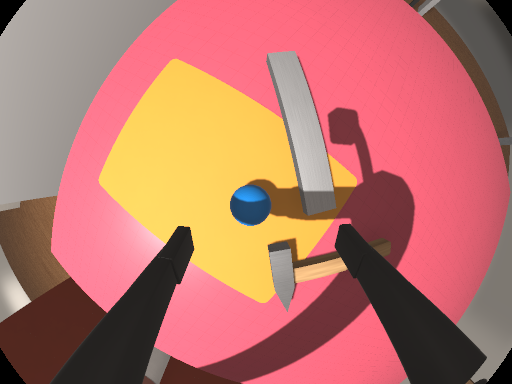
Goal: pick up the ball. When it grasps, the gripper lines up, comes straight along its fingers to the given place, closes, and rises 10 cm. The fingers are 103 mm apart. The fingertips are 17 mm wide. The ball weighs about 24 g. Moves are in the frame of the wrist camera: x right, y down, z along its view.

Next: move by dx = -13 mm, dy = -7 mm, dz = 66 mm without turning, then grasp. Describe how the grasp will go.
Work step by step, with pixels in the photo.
Open fingertips: (201, 216) and (299, 216)
Their height above the table: 23 mm
Way in: clear.
The fingers overlap it by 16 mm from their tips.
Width at the pads: 39 mm
Once gripped, the pads press on it about 20° from head-on.
Weight: about 24 g
Center of mass: (250, 205)
The pads can hold that.
Answer: It's held firmly, and lifts cleanly.

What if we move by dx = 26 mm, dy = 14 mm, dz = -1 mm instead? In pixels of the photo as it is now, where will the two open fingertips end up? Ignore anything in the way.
(229, 259) and (364, 250)

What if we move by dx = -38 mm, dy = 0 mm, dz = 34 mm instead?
(167, 227) and (280, 229)
